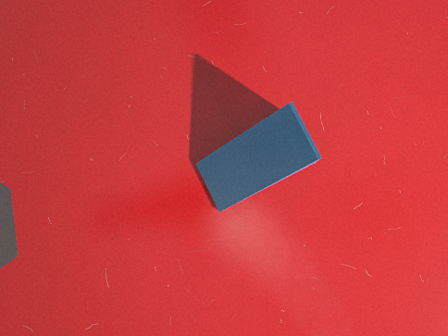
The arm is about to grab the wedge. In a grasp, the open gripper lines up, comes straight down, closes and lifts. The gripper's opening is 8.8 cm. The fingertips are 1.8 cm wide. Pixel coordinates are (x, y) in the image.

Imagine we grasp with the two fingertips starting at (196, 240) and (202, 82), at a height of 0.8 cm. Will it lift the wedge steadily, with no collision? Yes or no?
No
